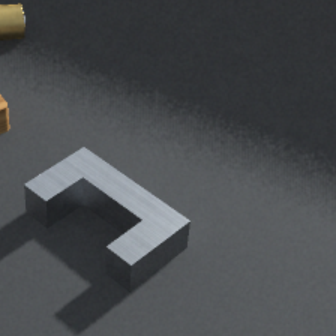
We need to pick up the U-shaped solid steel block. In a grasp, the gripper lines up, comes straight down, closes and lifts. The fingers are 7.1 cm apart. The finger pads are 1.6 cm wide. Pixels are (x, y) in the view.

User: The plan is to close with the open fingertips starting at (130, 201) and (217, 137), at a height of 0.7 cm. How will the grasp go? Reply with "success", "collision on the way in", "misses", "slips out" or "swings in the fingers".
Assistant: collision on the way in
